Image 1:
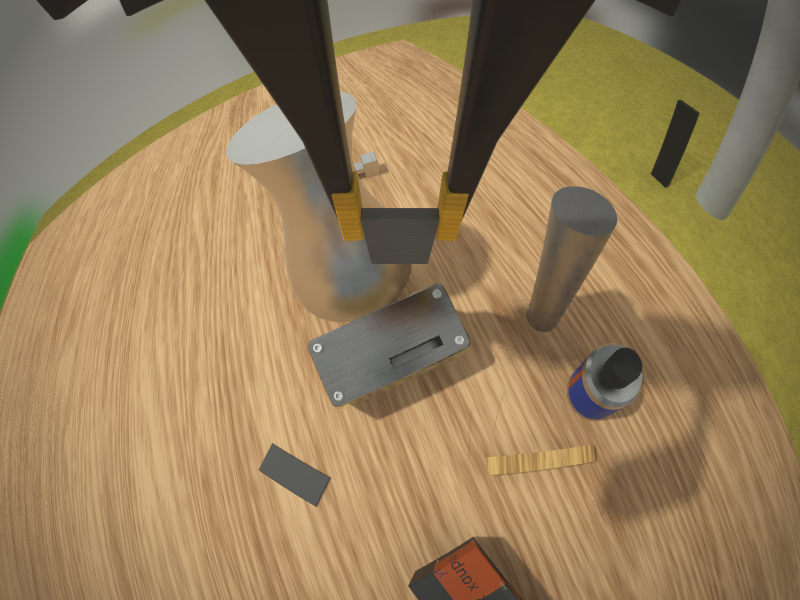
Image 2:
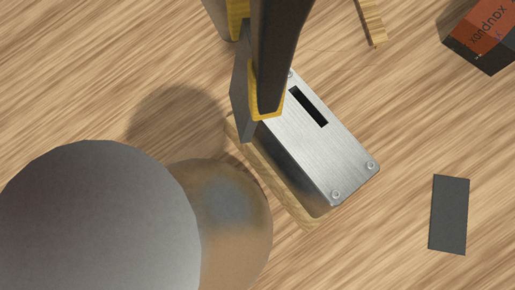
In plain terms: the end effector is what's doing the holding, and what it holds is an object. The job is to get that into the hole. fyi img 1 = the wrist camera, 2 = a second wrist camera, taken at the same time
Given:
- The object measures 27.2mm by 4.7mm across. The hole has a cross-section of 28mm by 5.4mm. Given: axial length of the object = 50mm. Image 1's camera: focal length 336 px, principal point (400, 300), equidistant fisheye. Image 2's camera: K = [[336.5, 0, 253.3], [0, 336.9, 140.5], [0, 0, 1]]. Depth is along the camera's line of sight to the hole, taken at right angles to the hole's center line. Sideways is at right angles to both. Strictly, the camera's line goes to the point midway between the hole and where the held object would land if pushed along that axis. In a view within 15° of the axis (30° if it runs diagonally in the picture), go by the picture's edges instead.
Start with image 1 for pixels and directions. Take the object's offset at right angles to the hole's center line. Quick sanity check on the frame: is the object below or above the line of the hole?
Above
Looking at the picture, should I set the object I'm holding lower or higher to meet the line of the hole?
lower
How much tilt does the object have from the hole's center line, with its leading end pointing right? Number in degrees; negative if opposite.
0
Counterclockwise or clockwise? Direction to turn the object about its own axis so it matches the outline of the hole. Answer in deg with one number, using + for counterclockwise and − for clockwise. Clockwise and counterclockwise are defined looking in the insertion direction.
25
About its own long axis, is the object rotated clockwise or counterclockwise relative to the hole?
Clockwise
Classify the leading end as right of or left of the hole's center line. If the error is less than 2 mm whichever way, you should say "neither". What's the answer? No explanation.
Left
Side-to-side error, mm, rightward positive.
-8.7 mm
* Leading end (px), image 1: (399, 259)
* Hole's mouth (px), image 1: (416, 351)
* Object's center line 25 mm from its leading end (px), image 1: (399, 240)
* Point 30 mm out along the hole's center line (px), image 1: (420, 347)
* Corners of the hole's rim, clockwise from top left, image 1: (389, 358), (439, 335), (443, 344), (393, 368)
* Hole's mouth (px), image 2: (308, 106)
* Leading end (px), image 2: (239, 117)
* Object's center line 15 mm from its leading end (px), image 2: (243, 100)
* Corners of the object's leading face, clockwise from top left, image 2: (228, 93), (237, 92), (250, 142), (240, 144)
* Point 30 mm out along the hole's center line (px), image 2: (327, 74)
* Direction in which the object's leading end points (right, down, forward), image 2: [-0.17, 0.40, 0.90]
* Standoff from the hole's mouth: 15.6 mm
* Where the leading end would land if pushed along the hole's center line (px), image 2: (235, 131)
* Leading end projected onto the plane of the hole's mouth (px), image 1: (399, 269)
